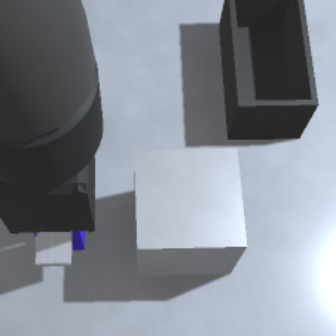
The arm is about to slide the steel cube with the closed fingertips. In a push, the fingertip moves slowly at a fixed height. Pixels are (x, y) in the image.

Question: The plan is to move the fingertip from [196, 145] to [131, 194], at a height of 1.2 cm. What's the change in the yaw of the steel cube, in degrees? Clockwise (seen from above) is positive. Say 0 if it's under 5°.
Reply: -22
